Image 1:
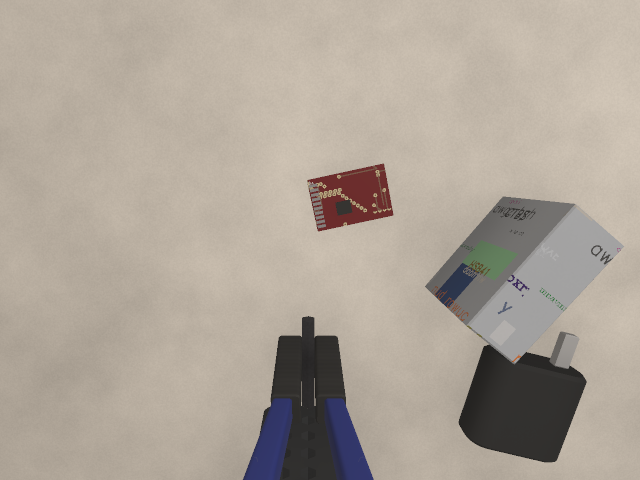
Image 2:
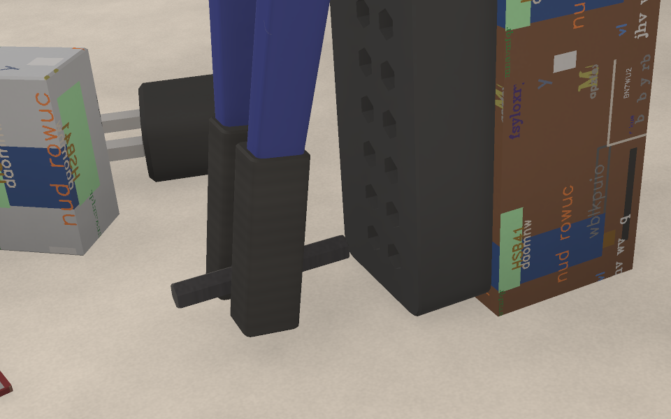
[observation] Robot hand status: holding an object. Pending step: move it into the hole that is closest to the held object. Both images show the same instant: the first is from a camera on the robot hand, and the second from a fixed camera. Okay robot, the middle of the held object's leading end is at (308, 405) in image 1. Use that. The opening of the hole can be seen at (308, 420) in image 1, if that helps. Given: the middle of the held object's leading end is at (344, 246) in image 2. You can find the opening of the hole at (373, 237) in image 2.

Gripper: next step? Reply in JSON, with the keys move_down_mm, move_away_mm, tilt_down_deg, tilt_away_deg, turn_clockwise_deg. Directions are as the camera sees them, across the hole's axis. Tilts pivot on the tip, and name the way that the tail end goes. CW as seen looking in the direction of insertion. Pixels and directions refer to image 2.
{"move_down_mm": 0.0, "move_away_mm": 0.0, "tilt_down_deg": 0, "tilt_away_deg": 0, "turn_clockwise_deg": 0}
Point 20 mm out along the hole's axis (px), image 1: (308, 377)
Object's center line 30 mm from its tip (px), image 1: (308, 340)
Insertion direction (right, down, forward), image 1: [0.00, 0.99, 0.15]
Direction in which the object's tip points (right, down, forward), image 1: [0.00, 0.99, 0.15]
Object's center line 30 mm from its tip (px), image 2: (218, 283)
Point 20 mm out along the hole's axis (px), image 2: (292, 262)
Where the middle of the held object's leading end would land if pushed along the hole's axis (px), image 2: (373, 237)
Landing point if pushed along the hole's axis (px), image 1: (308, 420)
